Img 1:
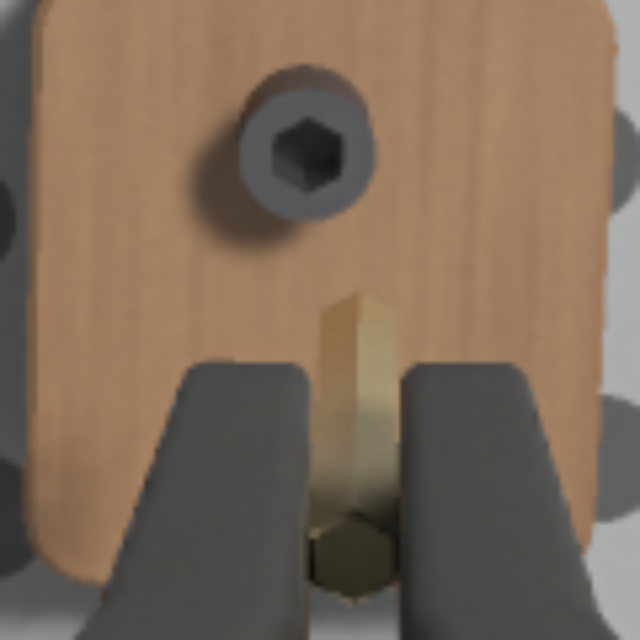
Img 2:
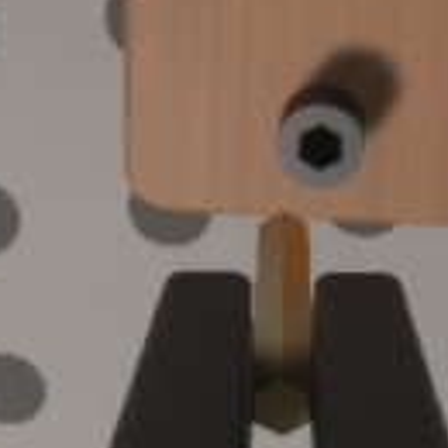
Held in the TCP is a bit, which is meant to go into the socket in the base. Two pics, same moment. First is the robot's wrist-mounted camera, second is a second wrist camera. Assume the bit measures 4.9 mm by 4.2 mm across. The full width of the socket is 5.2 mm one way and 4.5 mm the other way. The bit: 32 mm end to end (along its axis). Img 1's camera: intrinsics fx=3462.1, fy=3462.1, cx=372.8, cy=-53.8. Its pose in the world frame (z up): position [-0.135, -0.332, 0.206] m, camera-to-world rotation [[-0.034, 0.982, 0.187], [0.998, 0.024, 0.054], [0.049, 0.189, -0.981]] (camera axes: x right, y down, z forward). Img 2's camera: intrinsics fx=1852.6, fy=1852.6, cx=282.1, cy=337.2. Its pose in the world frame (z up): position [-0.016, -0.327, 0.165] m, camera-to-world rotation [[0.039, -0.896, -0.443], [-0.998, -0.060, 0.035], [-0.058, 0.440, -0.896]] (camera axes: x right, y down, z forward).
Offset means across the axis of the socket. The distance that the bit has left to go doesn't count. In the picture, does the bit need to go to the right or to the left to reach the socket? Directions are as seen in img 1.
It needs to go to the left.
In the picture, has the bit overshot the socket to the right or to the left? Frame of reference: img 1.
It has overshot to the right.
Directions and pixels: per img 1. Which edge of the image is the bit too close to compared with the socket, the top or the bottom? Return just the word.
bottom
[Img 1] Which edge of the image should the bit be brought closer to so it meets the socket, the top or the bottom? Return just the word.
top
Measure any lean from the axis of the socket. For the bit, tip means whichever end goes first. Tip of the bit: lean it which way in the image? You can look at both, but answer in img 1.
Left
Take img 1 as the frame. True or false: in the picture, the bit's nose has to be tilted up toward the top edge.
False
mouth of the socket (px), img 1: [308, 155]
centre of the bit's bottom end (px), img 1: [359, 330]
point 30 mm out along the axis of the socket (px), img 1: [324, 290]
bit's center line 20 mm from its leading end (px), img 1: [355, 462]
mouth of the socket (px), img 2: [320, 147]
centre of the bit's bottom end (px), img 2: [283, 236]
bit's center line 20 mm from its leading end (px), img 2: [282, 333]
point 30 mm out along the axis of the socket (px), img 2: [306, 271]
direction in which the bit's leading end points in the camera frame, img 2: [0.00, -0.41, 0.91]
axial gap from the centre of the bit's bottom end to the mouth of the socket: 29 mm
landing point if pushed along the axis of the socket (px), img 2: [300, 121]
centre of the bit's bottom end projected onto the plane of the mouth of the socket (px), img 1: [339, 195]
